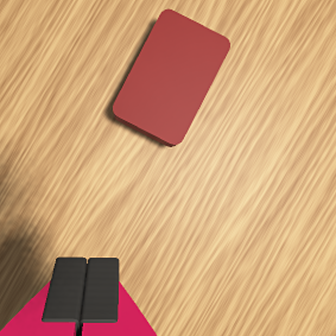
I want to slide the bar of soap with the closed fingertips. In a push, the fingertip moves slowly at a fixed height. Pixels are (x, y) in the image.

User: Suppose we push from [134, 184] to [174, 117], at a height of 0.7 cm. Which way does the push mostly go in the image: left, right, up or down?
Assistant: up

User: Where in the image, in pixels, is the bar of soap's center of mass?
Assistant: [169, 80]

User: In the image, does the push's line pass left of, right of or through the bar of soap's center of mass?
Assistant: Right of it

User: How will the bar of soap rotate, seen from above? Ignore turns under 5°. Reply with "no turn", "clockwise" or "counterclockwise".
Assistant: counterclockwise
